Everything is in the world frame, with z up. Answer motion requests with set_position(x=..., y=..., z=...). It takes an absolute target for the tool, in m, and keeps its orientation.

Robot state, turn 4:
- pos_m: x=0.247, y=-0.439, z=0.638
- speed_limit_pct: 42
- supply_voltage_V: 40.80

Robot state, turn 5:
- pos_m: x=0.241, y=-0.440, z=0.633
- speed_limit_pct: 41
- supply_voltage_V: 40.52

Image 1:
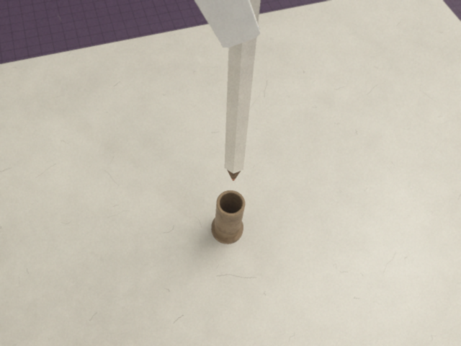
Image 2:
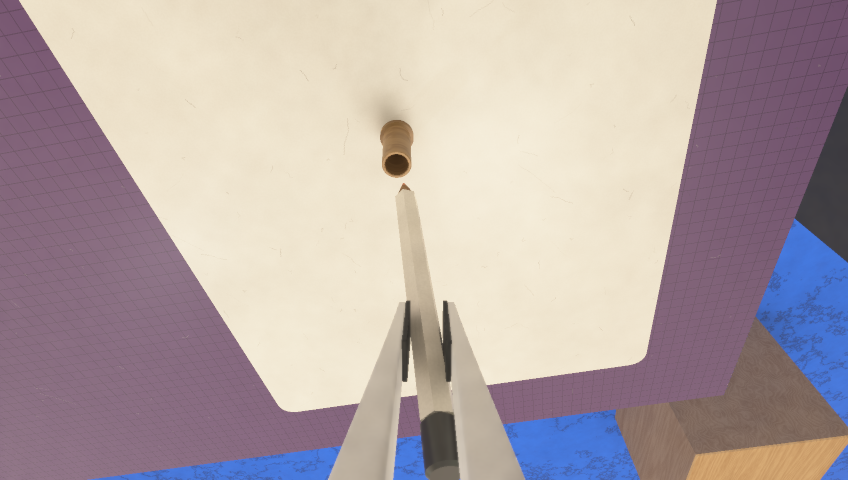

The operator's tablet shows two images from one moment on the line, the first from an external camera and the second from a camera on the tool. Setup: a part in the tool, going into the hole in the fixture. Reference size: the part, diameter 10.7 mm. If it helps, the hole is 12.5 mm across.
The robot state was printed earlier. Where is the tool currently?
x=0.241, y=-0.440, z=0.633
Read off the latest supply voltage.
40.52 V
